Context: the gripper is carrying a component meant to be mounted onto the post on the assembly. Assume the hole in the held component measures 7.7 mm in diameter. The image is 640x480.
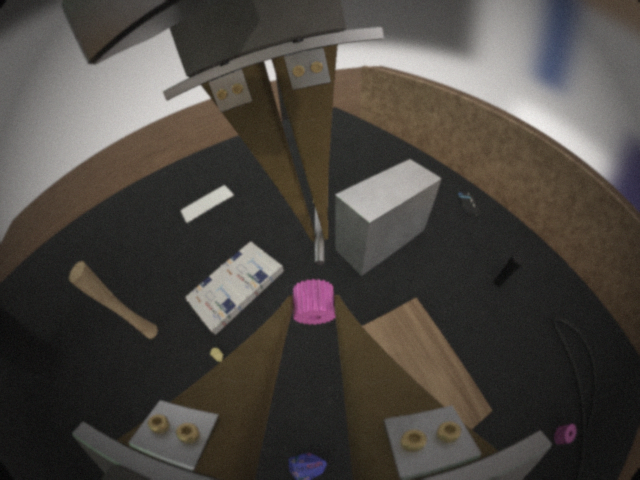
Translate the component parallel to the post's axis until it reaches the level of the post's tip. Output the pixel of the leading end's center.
(313, 263)

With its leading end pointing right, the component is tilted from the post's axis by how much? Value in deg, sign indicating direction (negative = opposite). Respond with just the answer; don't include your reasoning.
-2.5

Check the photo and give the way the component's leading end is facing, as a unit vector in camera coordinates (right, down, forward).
[-0.06, -0.77, 0.63]

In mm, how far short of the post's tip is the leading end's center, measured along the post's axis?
19 mm

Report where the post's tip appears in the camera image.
(319, 262)

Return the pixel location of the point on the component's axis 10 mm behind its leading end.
(313, 303)

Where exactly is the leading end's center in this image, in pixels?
(313, 288)

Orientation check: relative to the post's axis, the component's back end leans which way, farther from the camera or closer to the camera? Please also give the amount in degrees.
4.1° closer

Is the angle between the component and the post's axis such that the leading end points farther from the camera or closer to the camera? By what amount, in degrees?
4.1° farther

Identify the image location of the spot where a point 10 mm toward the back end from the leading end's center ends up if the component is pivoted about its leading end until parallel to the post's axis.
(313, 303)

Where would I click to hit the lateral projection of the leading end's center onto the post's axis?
(320, 288)
